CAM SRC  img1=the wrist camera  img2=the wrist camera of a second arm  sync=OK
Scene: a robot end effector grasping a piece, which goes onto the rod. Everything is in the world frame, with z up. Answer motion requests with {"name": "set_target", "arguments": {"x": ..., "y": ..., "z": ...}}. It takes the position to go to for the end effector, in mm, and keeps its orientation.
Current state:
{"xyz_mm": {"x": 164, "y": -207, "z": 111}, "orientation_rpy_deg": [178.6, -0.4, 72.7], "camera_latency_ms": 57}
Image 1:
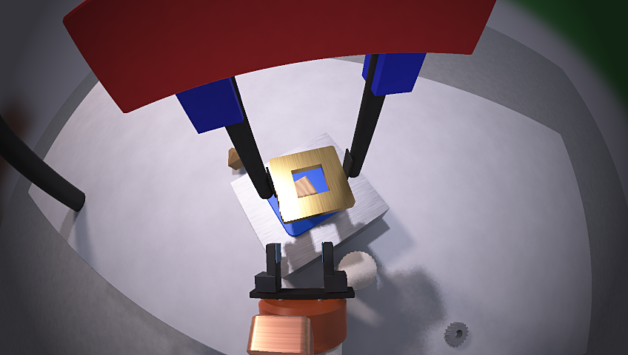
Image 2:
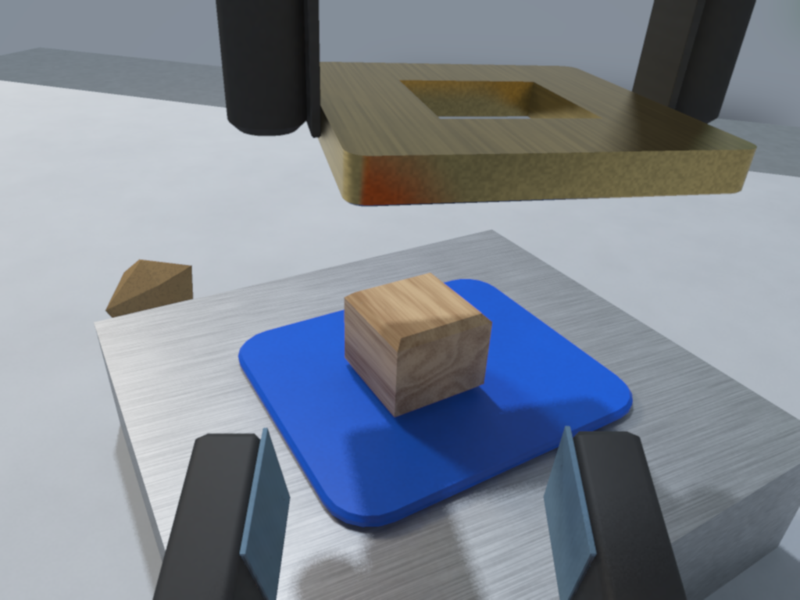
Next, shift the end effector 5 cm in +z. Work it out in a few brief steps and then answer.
Now at {"x": 164, "y": -207, "z": 111}
Move by {"x": 0, "y": 0, "z": 50}
x: 164 + 0 = 164
y: -207 + 0 = -207
z: 111 + 50 = 161
Final answer: {"name": "set_target", "arguments": {"x": 164, "y": -207, "z": 161}}
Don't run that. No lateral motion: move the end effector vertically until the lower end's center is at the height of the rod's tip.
{"name": "set_target", "arguments": {"x": 164, "y": -207, "z": 66}}
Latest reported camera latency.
57 ms
